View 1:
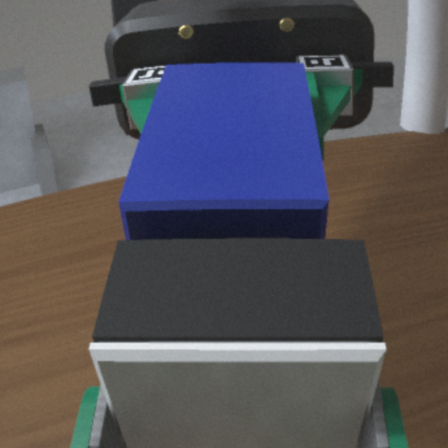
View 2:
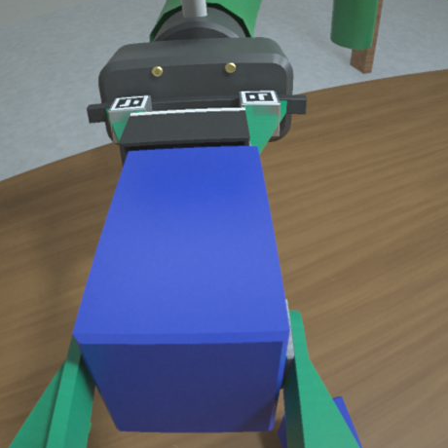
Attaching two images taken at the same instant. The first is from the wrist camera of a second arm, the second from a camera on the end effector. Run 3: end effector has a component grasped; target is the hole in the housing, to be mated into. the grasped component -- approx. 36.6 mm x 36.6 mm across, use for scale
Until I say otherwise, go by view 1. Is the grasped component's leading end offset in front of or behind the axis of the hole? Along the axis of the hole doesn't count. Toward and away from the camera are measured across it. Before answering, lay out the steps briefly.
View 1: leading end at [226, 281], hole at [242, 322]
View 2: leading end at [196, 199], hole at [188, 194]
Let g be the gap along the axis, d the offset away from view 1's camera, and s the offset to the right in view 1
s ≈ -3.4 mm
In view 1 it looks 7.6 mm out along the axis: 0.73 g - 0.68 d - 0.01 s = 7.6
In view 2 it looks 1.3 mm out along the axis: 0.55 g + 0.82 d + 0.17 s = 1.3
Solving: g = 7.7 mm, d = -2.9 mm
Answer: In front
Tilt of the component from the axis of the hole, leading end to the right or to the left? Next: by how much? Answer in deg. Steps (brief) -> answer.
Leading end at [226, 281]
50 mm back along its center line: [234, 151]
If it were straight, that would be at [234, 151]
The difference has a component of 0.5 px to the left
At about 3.88 px/mm, that's 0.5 / 3.88 = 0.1 mm
Its tail end leans asin(0.1 / 50) = 0° that way
Answer: 0°
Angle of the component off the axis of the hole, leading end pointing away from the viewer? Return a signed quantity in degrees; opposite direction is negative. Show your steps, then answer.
Leading end at [226, 281]
50 mm back along its center line: [234, 151]
If it were straight, that would be at [234, 151]
The difference has a component of 0.0 px away from the viewer
At about 3.31 px/mm, that's 0.0 / 3.31 = 0.0 mm
Its tail end leans asin(0.0 / 50) = 0° that way
Answer: 0
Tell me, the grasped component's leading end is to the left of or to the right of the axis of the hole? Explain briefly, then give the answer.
Leading end at [226, 281], hole at [242, 322]
Gap along the axis ≈ 7.7 mm
Pushed straight in, it lands at [224, 310]
Its miss has a component of 18.3 px to the left
Scale that way ≈ 5.44 px/mm
Offset = 18.3 / 5.44 = 3.4 mm
Answer: Left
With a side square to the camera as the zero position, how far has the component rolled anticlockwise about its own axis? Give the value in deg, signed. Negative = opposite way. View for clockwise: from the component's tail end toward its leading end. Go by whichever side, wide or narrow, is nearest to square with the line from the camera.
-5
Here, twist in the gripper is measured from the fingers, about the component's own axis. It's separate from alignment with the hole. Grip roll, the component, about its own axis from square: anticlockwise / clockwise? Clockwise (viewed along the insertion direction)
Anticlockwise
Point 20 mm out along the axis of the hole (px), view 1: [244, 252]
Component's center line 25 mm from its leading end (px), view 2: [193, 252]
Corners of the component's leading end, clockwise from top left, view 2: [133, 152], [252, 147], [251, 240], [148, 243]
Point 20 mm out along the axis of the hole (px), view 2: [184, 231]
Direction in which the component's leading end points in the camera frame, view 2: [0.02, -0.67, 0.74]
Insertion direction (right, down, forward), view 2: [0.02, -0.67, 0.74]
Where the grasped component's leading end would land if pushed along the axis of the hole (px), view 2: [197, 185]
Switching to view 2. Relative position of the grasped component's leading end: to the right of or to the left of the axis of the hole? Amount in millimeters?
2.8 mm right
